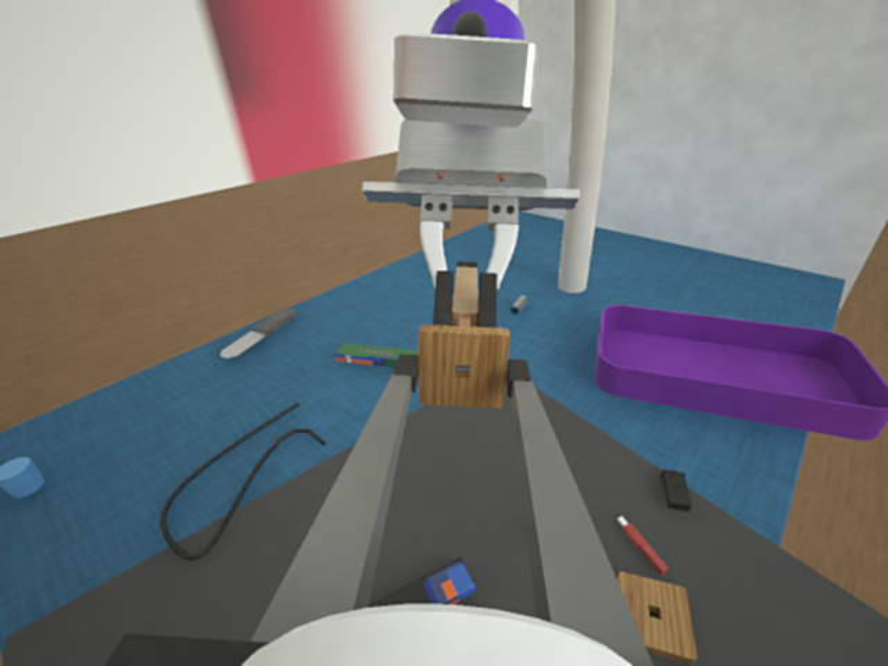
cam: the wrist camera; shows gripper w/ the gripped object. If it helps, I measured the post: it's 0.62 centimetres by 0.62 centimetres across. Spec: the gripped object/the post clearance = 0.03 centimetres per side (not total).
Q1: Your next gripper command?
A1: It's lined up and straight, so guide it straight on.
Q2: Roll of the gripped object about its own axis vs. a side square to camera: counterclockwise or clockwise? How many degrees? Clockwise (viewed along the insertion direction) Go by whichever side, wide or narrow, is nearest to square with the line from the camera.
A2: counterclockwise, 0.3 degrees
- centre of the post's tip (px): [462, 361]
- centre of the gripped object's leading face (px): [462, 363]
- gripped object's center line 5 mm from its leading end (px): [462, 369]
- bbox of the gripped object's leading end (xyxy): [419, 324, 509, 399]
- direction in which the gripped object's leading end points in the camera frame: [0.05, -0.48, 0.88]
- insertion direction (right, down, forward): [0.04, -0.48, 0.88]
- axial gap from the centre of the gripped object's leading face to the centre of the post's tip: 1 mm
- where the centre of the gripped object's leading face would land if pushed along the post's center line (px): [462, 361]
